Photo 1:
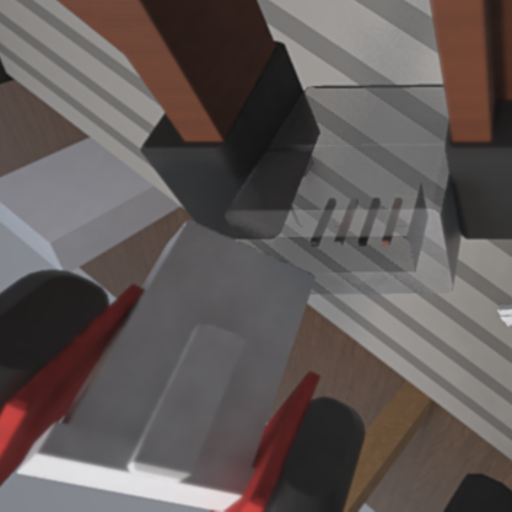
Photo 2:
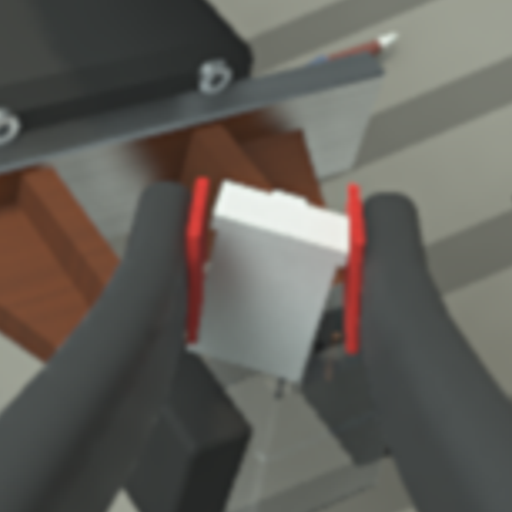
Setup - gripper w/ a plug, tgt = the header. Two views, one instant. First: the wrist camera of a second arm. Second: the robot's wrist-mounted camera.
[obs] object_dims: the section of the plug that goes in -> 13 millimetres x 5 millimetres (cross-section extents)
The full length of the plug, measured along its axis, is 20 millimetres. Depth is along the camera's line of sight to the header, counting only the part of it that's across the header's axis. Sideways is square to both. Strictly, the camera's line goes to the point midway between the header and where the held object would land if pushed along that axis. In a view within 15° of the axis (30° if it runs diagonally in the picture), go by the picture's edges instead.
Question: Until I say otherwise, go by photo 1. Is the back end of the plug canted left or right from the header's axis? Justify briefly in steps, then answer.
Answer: Tip at (245, 258)
20 mm back along its center line: (143, 480)
If it were straight, that would be at (128, 470)
The difference has a component of 16.9 px right
At about 15.19 px/mm, that's 16.9 / 15.19 = 1.1 mm
Its back end leans asin(1.1 / 20) = 3° that way, so its tip points left
Final answer: right
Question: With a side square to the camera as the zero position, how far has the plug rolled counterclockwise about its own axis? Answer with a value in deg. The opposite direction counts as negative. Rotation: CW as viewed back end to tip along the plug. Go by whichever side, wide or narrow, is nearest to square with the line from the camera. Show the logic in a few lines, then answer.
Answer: Across its tip, its midline runs from (178, 229) to (305, 283)
Square to the camera, that would run from (175, 236) to (310, 277)
So it's rolled about 12° clockwise
Final answer: -12
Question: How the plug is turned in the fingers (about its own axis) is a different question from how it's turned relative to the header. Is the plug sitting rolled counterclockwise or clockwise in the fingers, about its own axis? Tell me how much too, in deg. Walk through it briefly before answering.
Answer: Across its tip, its midline runs from (178, 229) to (305, 283)
Square in the fingers, that would run from (175, 234) to (308, 279)
So it's rolled about 8° clockwise
Final answer: clockwise, 8 degrees
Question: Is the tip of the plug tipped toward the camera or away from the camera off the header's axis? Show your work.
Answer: If it were straight, the plug would be seen about 54° from end-on
It's seen about 59° from end-on
Its back end leans 59 - 54 = 5° away from the camera, so its tip points toward the camera
Final answer: toward
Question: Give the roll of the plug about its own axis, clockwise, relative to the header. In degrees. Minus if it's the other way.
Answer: 46
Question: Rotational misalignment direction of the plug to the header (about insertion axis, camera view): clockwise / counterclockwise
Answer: clockwise
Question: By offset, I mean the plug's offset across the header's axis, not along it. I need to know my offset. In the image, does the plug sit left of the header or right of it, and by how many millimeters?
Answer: Left of it, 8.6 mm
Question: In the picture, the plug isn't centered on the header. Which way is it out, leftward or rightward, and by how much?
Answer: Leftward, 8.6 mm
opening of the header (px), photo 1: (345, 254)
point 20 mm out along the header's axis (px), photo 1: (269, 461)
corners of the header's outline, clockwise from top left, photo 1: (271, 237), (407, 235), (415, 271), (288, 272)
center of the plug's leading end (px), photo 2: (245, 352)
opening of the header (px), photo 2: (314, 334)
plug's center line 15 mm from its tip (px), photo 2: (274, 254)
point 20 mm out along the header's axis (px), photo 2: (345, 194)
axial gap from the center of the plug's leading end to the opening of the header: 0.7 mm
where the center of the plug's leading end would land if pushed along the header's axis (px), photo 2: (244, 357)
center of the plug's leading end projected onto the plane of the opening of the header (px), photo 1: (248, 252)
